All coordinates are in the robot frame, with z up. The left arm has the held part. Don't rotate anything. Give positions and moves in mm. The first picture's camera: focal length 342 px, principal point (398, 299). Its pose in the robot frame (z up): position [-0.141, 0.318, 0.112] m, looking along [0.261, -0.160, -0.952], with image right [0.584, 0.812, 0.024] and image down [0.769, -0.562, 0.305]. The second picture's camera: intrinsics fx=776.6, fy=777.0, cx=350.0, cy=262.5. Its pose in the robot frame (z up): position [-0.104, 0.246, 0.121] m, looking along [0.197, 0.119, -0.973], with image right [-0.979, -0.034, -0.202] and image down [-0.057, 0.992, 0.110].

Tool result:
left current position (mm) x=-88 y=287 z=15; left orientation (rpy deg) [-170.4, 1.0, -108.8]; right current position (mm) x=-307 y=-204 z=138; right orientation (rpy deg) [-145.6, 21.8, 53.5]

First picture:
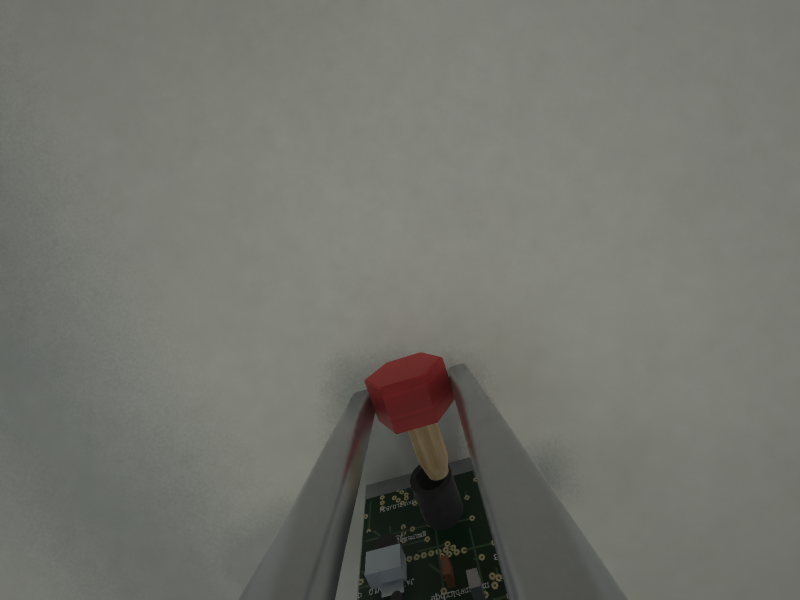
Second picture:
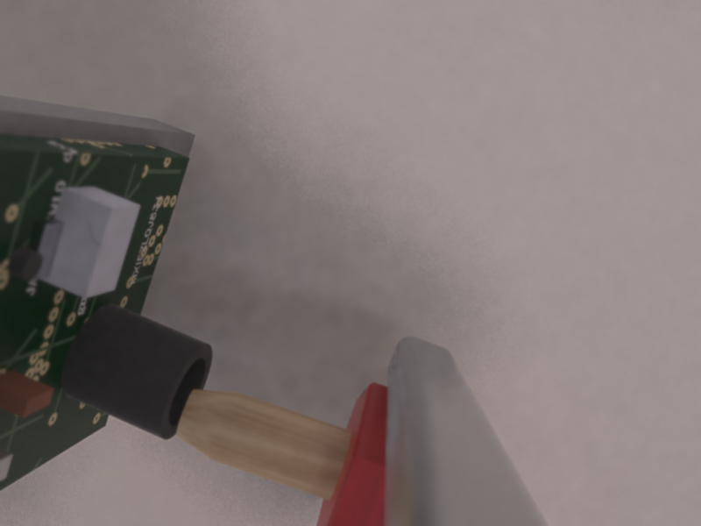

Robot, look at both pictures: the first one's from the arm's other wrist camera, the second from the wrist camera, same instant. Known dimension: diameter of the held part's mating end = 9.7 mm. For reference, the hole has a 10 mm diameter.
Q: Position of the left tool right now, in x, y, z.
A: x=-88 y=287 z=15
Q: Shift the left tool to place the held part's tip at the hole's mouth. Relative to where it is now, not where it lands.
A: x=0 y=-3 z=0
